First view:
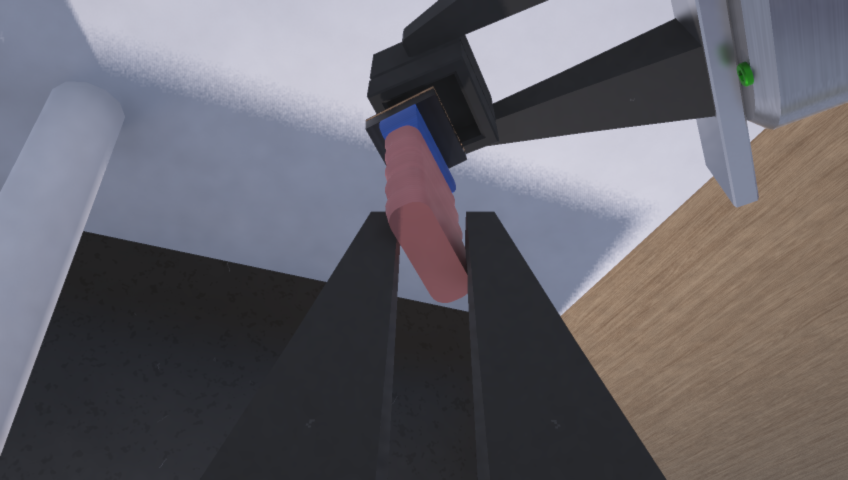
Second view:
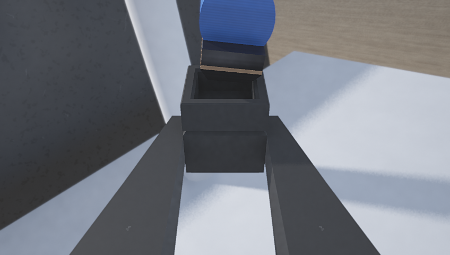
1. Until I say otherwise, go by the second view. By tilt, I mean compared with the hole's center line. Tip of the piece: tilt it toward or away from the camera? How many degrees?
Toward, 7°
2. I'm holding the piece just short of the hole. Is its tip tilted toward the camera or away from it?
Away from the camera.
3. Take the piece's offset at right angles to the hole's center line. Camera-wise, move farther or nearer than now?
Nearer
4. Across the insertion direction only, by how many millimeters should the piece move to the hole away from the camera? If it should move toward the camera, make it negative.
-4.3 mm
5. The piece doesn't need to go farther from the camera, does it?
No, it doesn't.
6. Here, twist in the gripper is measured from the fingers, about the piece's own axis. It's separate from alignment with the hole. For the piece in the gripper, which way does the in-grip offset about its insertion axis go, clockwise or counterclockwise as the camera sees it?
counterclockwise
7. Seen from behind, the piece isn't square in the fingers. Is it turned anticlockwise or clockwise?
anticlockwise
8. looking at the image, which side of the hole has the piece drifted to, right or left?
right
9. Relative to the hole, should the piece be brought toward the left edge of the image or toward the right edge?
It should be brought toward the left edge.
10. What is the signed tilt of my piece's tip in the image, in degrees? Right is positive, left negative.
-7°
